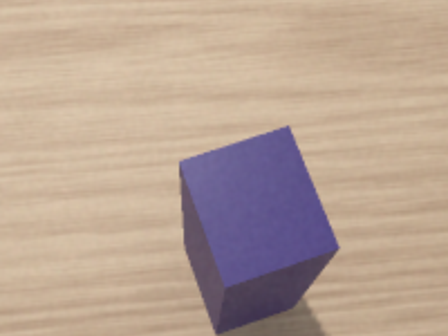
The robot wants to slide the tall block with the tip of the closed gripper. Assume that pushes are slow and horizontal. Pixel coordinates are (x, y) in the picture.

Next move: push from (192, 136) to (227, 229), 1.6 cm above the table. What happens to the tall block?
It slides along with almost no turn.
